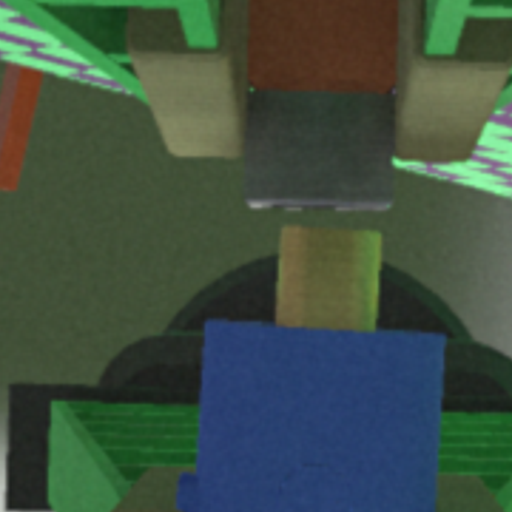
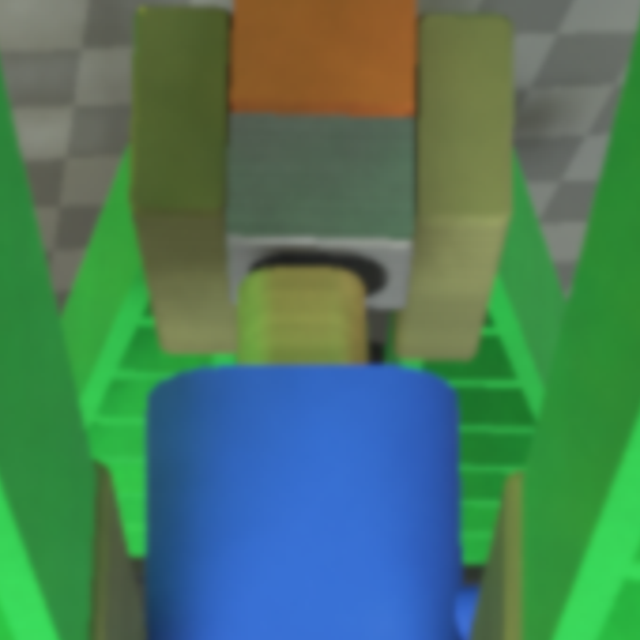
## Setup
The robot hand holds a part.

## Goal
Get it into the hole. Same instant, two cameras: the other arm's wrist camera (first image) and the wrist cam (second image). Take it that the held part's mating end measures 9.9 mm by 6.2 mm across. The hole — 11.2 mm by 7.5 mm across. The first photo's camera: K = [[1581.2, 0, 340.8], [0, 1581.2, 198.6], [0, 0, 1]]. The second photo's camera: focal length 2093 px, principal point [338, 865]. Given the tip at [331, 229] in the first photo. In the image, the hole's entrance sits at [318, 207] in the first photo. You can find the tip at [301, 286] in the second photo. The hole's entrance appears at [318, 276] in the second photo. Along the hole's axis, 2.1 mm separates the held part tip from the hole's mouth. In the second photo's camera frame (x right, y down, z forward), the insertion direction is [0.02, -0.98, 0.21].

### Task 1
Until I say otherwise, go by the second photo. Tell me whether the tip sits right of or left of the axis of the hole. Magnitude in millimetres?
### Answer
Left, 1.4 mm
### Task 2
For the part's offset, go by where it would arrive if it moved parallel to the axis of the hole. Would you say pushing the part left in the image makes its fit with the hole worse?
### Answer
Yes
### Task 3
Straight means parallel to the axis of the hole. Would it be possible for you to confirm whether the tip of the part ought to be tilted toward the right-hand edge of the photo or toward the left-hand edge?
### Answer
It ought to be tilted toward the right-hand edge.
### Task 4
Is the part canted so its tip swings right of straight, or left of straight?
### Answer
Left
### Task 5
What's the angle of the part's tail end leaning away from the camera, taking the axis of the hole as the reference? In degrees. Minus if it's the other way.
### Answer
0.0
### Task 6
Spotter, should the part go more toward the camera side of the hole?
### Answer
No
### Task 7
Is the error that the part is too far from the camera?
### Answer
No
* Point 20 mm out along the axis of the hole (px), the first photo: [312, 412]
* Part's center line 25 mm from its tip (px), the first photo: [316, 482]
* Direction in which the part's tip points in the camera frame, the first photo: [0.06, -1.00, 0.05]
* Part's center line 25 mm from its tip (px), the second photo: [304, 595]
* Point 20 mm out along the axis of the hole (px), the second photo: [313, 517]
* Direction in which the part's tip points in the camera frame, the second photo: [-0.01, -0.98, 0.21]
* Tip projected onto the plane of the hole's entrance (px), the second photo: [301, 262]
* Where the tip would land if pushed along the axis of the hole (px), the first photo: [331, 208]
